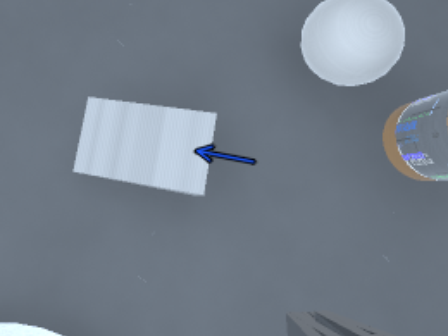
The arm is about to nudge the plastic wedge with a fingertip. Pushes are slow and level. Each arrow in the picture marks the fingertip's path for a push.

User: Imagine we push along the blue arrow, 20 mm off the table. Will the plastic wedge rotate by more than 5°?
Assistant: No
